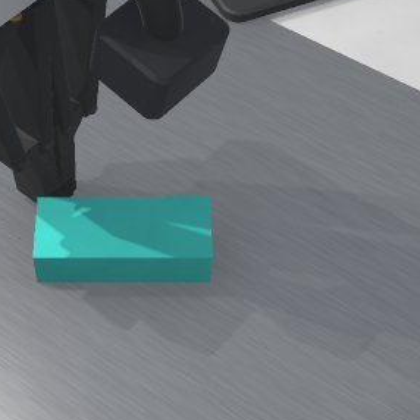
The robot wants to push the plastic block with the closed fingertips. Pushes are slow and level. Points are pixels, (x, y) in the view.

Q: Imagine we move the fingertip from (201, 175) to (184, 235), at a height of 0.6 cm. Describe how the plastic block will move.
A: It slides, and turns clockwise by about 25° (seen from above).

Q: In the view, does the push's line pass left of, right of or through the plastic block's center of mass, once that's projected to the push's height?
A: Right of it

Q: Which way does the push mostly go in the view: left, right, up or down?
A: down
